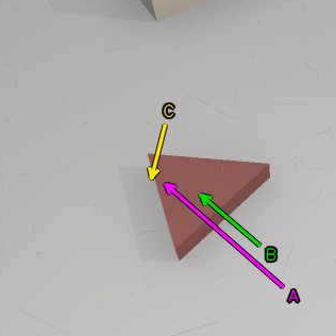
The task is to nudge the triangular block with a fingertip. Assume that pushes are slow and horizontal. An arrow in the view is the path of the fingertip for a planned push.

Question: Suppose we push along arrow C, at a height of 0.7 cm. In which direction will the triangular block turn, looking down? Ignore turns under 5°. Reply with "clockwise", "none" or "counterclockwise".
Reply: counterclockwise

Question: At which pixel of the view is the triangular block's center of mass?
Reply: (199, 193)

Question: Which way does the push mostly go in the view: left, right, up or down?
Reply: down

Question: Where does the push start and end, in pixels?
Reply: From (164, 125) to (151, 177)
